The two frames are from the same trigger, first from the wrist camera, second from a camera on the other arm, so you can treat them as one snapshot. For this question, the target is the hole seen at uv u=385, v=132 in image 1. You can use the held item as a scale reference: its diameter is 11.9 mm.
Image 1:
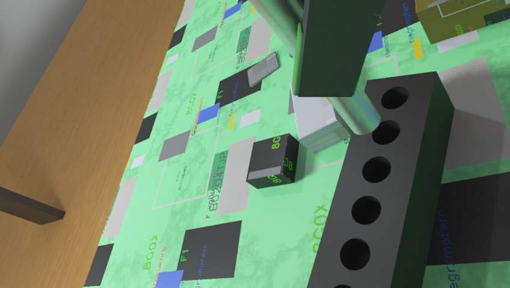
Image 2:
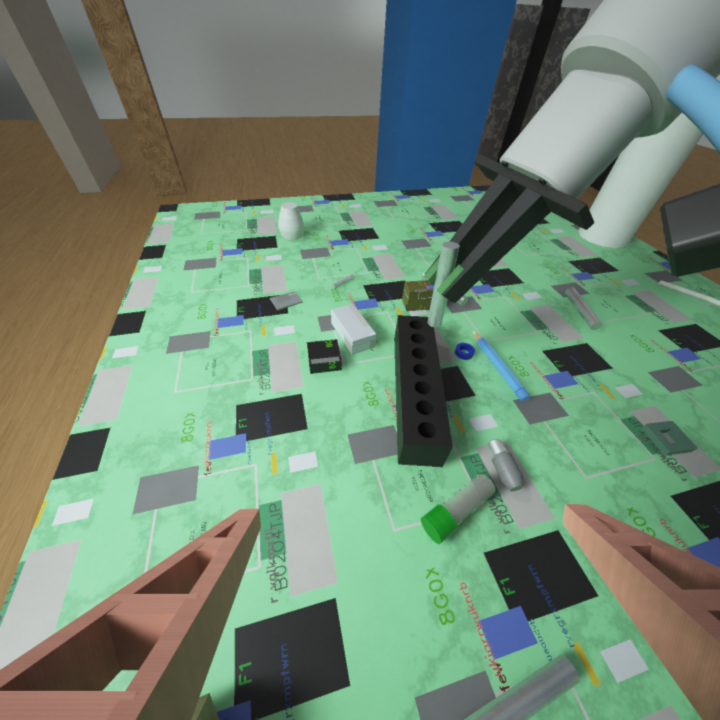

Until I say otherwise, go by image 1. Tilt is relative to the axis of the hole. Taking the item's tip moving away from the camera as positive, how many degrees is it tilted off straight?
-4°
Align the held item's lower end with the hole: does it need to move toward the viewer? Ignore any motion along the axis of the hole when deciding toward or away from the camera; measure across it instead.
No
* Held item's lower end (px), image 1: (365, 122)
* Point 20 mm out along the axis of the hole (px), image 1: (367, 109)
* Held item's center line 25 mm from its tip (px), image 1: (335, 81)
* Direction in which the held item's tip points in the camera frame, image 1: [0.61, 0.54, 0.58]
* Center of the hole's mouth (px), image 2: (417, 338)
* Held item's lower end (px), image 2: (434, 322)
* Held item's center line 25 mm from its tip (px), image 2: (440, 297)
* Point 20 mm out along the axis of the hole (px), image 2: (421, 322)
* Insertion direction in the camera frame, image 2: [-0.03, 0.68, 0.73]
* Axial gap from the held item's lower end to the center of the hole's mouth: 31.9 mm
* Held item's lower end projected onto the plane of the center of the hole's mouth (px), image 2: (427, 349)
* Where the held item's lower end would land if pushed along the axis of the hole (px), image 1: (396, 159)
